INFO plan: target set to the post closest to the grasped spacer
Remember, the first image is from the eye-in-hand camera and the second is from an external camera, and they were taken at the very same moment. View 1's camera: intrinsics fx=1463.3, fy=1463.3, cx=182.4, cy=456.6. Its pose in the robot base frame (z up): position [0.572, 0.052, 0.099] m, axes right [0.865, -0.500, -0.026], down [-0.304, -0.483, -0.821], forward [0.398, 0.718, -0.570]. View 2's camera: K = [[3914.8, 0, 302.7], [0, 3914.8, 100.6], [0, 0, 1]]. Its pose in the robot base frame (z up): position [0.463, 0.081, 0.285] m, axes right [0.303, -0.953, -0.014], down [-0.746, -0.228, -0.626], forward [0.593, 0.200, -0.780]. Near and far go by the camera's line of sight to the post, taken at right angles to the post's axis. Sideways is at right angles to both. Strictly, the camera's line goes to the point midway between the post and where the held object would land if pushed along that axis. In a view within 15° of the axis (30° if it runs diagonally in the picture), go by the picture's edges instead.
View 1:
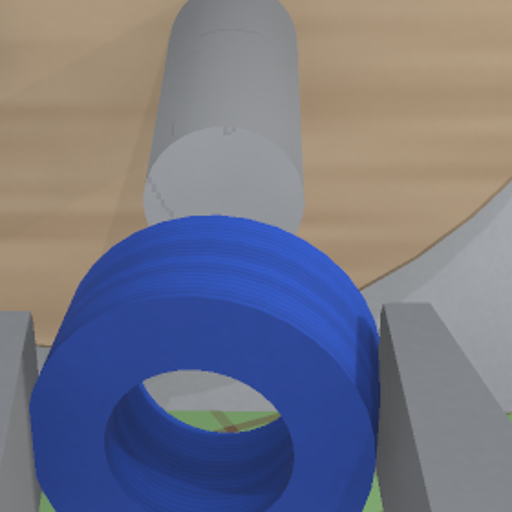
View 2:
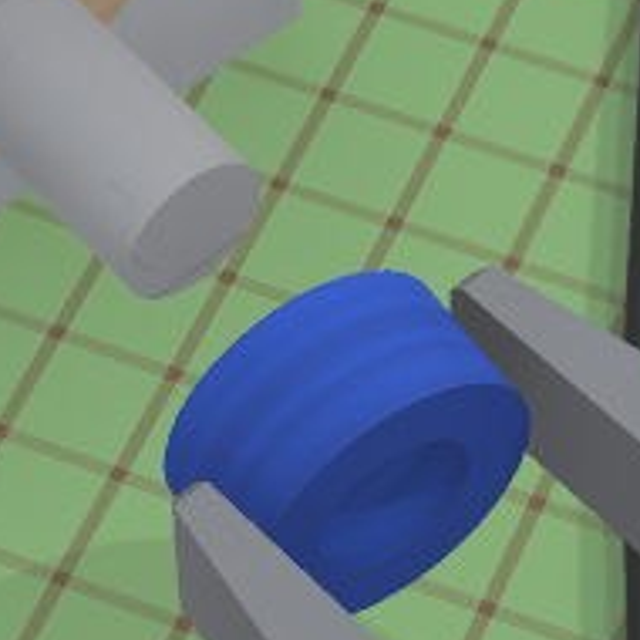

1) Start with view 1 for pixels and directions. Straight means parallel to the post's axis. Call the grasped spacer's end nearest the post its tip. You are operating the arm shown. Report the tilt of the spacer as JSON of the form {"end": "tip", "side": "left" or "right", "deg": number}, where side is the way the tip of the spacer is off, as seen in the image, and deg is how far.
{"end": "tip", "side": "right", "deg": 6}
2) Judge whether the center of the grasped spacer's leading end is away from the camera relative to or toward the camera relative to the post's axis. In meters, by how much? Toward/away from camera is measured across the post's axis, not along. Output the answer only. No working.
0.0075 m away
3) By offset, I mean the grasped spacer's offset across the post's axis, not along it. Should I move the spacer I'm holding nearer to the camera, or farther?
I should move it nearer.
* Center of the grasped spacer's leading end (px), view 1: (221, 360)
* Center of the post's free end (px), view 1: (223, 203)
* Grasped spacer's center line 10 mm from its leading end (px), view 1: (203, 431)
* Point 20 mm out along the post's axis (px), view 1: (216, 325)
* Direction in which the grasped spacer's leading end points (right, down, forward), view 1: [0.15, -0.57, 0.81]
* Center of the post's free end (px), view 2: (194, 231)
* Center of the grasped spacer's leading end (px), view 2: (299, 389)
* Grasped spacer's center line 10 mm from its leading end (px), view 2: (374, 481)
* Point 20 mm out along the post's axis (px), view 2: (365, 399)
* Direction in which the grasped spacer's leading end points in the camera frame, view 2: [-0.56, -0.64, 0.52]
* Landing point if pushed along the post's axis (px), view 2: (198, 289)
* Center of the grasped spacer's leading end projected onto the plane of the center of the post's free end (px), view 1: (225, 285)
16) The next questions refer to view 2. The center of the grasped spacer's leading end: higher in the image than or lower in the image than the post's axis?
Lower
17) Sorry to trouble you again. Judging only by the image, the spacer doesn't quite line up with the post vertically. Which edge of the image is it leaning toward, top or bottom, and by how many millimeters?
Bottom, 2.9 mm
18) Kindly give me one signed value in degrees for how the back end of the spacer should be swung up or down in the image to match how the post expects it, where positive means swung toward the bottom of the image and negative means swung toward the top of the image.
-5°
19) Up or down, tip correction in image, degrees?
Down 5°
